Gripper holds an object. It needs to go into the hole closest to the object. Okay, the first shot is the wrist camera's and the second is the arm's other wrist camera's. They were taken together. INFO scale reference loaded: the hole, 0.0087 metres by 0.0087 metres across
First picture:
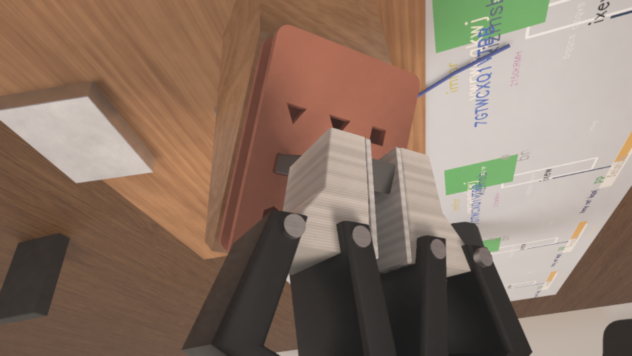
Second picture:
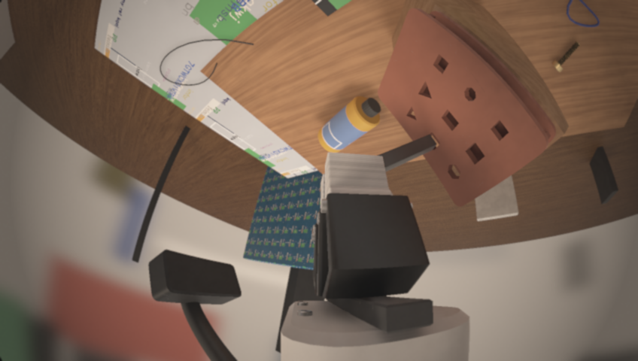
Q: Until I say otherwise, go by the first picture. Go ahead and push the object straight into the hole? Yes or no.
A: Yes. It's lined up and straight, so push it straight in.
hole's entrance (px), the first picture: (284, 164)
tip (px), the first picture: (285, 165)
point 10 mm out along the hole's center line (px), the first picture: (293, 165)
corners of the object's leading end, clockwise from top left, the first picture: (279, 153), (296, 157), (292, 176), (274, 172)
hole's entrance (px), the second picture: (432, 141)
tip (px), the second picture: (430, 142)
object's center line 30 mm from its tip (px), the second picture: (392, 158)
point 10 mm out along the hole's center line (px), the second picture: (421, 146)
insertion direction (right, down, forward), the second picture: [0.88, -0.37, 0.29]
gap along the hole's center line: 0.22 cm
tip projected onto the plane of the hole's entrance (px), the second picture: (432, 141)
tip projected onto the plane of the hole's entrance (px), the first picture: (283, 164)
